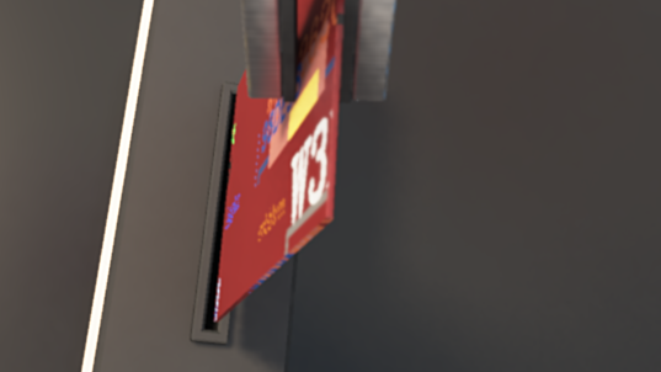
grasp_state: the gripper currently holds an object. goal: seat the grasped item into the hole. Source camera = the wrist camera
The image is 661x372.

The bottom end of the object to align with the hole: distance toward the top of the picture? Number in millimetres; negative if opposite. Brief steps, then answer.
Tip at (228, 198), hole at (225, 205)
Gap along the axis ≈ 6.4 mm
Pushed straight in, it lands at (223, 205)
Its miss has a component of 0.7 px toward the bottom of the picture
Scale that way ≈ 4.25 px/mm
Offset = 0.7 / 4.25 = 0.2 mm
Answer: 0.2
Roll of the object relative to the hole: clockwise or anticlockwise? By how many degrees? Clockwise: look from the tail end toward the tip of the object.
1 degree anticlockwise
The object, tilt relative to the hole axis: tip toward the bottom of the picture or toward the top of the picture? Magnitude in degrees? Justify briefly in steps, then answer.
Tip at (228, 198)
50 mm back along its center line: (278, 116)
If it were straight, that would be at (278, 119)
The difference has a component of 2.7 px toward the top of the picture
At about 5.57 px/mm, that's 2.7 / 5.57 = 0.5 mm
Its tail end leans asin(0.5 / 50) = 1° that way, so its tip points toward the bottom of the picture
Answer: 1 degree down
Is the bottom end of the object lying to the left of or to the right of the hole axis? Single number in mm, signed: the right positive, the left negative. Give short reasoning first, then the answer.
Tip at (228, 198), hole at (225, 205)
Gap along the axis ≈ 6.4 mm
Pushed straight in, it lands at (223, 205)
Its miss has a component of 2.1 px to the left
Scale that way ≈ 4.38 px/mm
Offset = 2.1 / 4.38 = 0.5 mm
Answer: -0.5
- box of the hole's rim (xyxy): [204, 92, 245, 330]
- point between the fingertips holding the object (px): (317, 75)
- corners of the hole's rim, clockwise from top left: (232, 92), (245, 94), (218, 330), (204, 329)
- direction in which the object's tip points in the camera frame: [-0.29, 0.34, 0.89]
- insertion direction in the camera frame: [-0.29, 0.33, 0.90]
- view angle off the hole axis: 18 degrees
